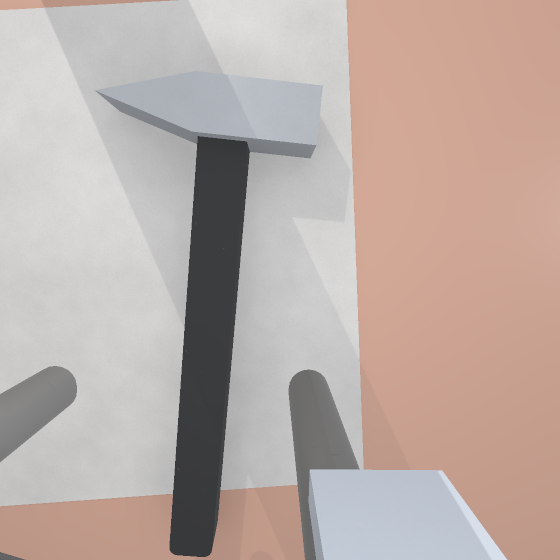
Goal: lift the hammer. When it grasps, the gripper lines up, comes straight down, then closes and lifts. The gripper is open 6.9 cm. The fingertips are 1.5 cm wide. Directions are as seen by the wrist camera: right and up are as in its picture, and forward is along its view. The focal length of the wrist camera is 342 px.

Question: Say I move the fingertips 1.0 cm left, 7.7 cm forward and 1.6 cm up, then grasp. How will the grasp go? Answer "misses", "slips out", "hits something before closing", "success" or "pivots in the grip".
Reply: pivots in the grip
